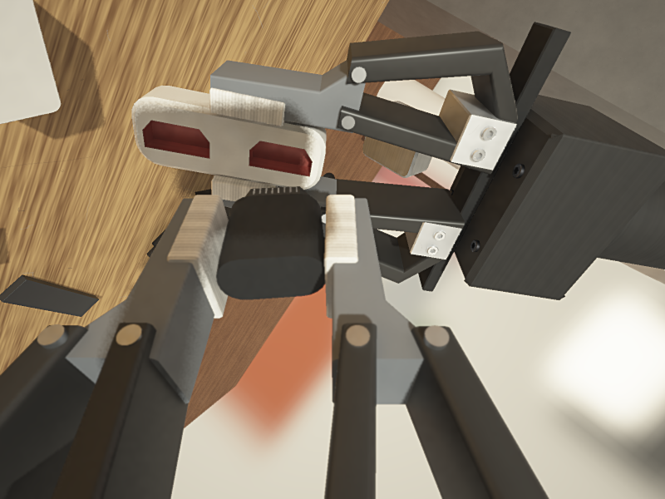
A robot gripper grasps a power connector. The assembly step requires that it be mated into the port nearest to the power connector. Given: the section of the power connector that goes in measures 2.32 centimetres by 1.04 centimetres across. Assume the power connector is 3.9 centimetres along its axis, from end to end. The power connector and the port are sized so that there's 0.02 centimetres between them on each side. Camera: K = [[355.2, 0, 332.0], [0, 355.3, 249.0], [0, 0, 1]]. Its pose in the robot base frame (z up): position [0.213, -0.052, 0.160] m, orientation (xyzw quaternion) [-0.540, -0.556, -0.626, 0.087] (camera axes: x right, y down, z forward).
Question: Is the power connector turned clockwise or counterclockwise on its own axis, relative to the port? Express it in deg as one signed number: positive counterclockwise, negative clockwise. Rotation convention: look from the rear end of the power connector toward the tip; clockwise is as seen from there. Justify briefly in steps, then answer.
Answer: Across its tip, its midline runs from (243, 202) to (311, 198)
Matched to the port, that would run from (242, 196) to (310, 204)
So it's rolled about 11° counterclockwise
Answer: 11
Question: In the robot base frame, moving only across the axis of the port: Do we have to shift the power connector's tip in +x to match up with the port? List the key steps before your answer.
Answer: Move right ≈ -2.4 mm, along [-0.09, 0.53, 0.84]
Move away from the camera ≈ -6.0 mm, along [1.00, 0.05, 0.08]
x: -2.4 × -0.09 + -6.0 × 1.0 = -5.8 mm
Answer: No
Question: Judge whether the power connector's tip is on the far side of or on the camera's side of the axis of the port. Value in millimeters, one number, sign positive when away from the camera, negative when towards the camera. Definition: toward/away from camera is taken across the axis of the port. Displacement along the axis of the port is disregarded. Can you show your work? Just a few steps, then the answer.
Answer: Tip at (277, 200), port at (281, 158)
Gap along the axis ≈ 19.5 mm
Pushed straight in, it lands at (283, 174)
Its miss has a component of 14.2 px away from the camera
Scale that way ≈ 2.38 px/mm
Offset = 14.2 / 2.38 = 6.0 mm
Answer: 6.0
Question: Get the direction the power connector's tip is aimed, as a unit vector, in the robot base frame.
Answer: [0.03, 0.80, -0.60]
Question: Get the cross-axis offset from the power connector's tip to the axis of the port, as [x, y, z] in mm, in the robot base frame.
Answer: [-5.7, -1.6, -2.5]
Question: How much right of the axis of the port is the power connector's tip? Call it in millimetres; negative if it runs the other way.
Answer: 2.4
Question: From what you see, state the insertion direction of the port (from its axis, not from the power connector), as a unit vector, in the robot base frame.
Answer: [0.00, 0.85, -0.53]
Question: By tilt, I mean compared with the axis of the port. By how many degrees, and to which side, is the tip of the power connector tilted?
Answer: 5° to the left
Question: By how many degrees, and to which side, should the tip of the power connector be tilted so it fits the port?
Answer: 5° to the right
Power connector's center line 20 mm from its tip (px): (275, 235)
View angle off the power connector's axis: 31°
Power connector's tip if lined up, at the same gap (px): (274, 183)
